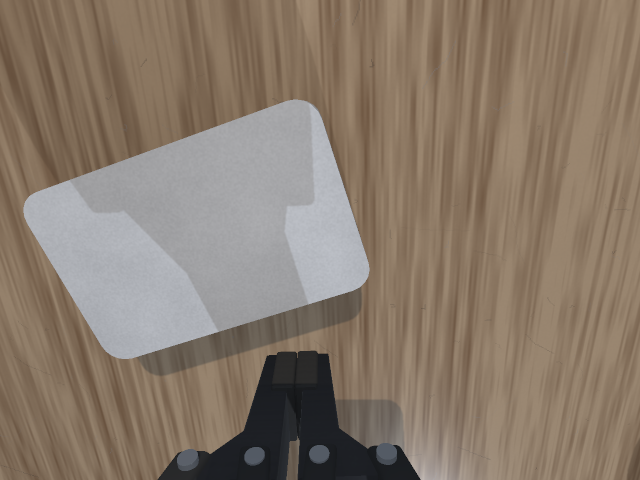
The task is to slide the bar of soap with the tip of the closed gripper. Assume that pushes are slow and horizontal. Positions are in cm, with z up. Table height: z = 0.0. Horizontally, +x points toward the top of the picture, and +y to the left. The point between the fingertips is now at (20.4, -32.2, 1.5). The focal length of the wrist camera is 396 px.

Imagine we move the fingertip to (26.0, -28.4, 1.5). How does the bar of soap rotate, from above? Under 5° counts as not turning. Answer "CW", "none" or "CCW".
CW
